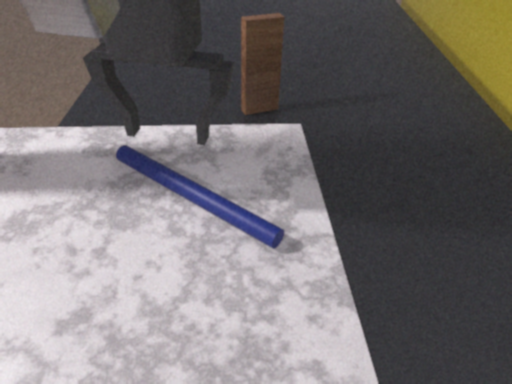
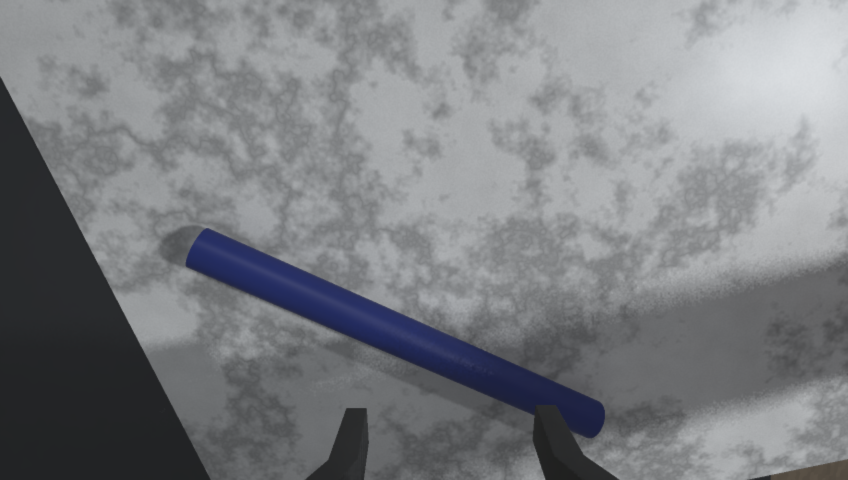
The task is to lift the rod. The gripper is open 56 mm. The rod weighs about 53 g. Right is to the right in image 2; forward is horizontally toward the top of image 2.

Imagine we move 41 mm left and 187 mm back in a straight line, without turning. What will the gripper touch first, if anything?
Nothing
